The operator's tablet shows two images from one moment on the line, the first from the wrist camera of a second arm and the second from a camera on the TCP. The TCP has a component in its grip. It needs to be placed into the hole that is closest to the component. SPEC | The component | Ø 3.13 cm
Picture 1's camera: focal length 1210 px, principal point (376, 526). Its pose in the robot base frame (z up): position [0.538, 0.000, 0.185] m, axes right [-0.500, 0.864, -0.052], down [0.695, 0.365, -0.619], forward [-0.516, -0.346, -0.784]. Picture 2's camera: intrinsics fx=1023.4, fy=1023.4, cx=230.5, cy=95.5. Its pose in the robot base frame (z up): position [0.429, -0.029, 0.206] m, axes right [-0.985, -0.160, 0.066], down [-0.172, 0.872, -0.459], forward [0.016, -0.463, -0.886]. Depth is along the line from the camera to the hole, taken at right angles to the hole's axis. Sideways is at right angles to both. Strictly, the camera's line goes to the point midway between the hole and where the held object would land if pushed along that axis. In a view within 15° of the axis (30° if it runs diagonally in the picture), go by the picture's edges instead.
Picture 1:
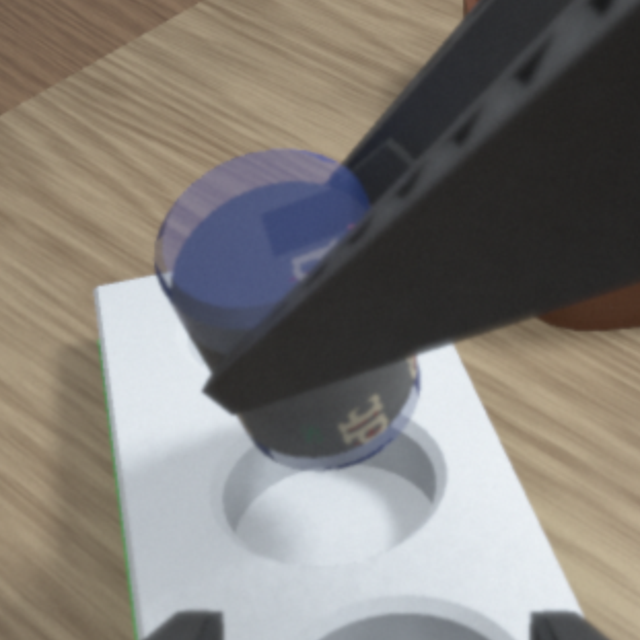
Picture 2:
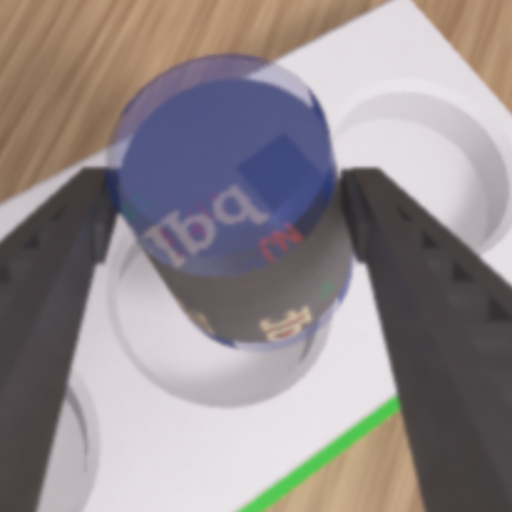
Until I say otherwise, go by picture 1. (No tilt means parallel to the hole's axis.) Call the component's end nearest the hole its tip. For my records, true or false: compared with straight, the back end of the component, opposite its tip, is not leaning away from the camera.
True
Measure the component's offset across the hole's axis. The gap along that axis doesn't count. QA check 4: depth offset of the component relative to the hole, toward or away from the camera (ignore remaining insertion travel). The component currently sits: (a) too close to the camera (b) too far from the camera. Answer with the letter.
b
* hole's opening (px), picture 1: (327, 479)
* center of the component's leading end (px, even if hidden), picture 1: (332, 396)
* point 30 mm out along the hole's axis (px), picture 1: (307, 340)
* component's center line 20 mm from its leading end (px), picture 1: (301, 327)
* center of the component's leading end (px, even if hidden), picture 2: (263, 265)
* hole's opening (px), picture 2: (221, 291)
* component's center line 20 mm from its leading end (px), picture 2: (243, 216)
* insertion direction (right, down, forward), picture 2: [-0.16, 0.51, 0.85]
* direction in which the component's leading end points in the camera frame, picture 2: [0.18, 0.52, 0.84]
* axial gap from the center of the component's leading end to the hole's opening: 15.0 mm
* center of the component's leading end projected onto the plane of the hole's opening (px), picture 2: (248, 295)
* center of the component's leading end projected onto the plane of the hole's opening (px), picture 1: (341, 461)
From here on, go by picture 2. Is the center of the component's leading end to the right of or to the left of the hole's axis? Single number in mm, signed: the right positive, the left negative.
4.6
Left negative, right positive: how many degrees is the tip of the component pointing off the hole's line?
18°
